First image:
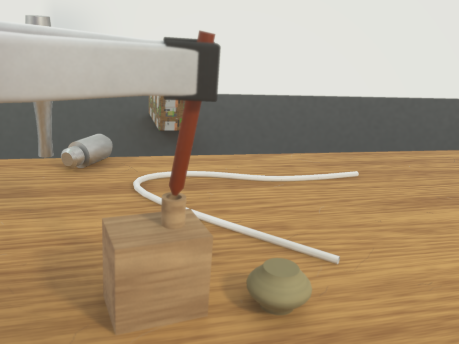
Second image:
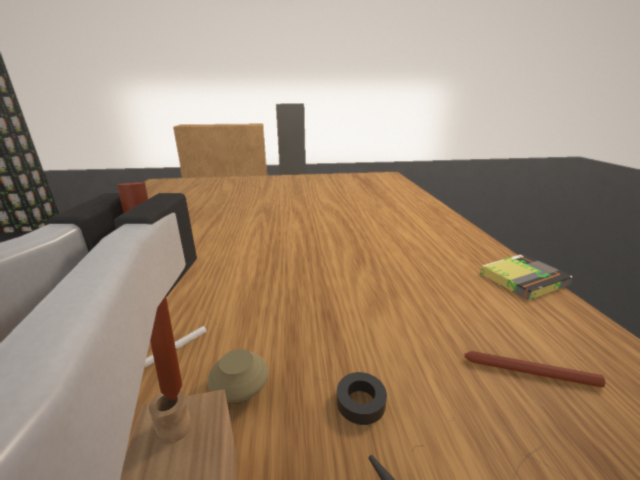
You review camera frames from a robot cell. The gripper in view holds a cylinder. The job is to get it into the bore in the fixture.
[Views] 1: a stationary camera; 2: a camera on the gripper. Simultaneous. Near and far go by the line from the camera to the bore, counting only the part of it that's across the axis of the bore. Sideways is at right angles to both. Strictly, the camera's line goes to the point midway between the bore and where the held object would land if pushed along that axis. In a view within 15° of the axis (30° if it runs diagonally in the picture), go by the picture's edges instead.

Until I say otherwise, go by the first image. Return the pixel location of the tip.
[174, 194]

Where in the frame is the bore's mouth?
[174, 196]

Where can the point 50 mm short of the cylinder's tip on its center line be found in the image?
[196, 84]

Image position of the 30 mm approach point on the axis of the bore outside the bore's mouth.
[176, 133]

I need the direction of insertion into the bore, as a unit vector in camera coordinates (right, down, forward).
[-0.07, 0.94, 0.34]

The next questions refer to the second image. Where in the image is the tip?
[173, 397]

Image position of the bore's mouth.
[166, 401]

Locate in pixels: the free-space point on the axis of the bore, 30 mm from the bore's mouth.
[146, 332]

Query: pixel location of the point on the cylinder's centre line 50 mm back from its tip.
[146, 257]

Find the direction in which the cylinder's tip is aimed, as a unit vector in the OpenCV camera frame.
[0.04, 0.96, 0.27]

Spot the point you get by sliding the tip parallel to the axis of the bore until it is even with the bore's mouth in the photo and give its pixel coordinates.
[174, 402]

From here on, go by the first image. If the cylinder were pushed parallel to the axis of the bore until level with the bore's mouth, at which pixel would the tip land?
[174, 199]

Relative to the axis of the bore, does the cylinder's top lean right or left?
right

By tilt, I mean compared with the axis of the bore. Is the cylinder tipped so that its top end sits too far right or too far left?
right

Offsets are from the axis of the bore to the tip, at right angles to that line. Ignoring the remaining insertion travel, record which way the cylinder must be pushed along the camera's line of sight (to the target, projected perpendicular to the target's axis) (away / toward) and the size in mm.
Away, 2.7 mm

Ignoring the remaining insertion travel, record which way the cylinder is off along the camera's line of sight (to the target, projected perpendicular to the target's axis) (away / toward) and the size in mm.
Toward, 2.7 mm

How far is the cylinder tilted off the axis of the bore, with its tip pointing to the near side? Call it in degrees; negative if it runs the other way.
+3
